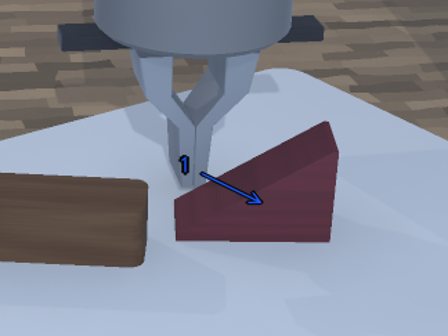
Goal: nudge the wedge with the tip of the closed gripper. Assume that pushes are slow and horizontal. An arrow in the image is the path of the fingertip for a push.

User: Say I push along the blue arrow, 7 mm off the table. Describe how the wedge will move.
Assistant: It slides, and turns counterclockwise by about 15° (seen from above).
